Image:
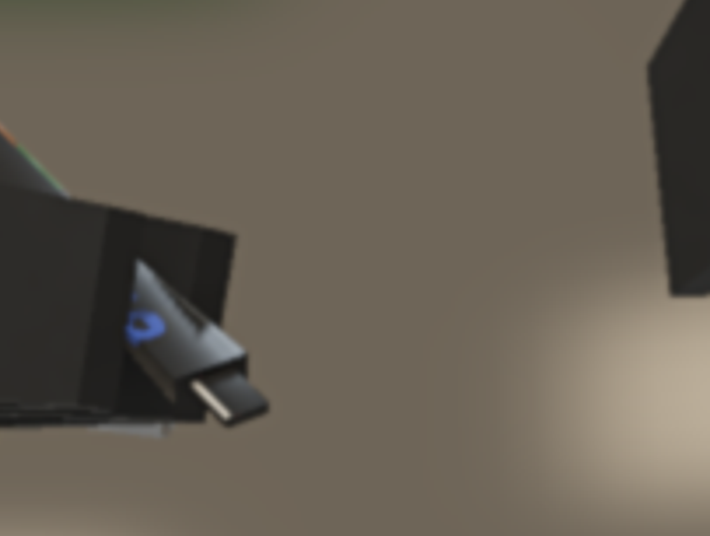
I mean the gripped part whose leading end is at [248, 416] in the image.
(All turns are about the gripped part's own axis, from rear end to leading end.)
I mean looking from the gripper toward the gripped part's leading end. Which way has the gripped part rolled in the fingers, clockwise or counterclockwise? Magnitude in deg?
Clockwise, 29.2°
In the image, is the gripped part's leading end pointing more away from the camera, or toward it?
Toward
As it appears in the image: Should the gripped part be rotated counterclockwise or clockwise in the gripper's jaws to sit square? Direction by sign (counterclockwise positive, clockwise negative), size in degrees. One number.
-29.2
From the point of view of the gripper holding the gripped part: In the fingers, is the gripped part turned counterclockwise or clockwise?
Clockwise
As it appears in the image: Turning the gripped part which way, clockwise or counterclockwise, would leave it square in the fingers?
Clockwise
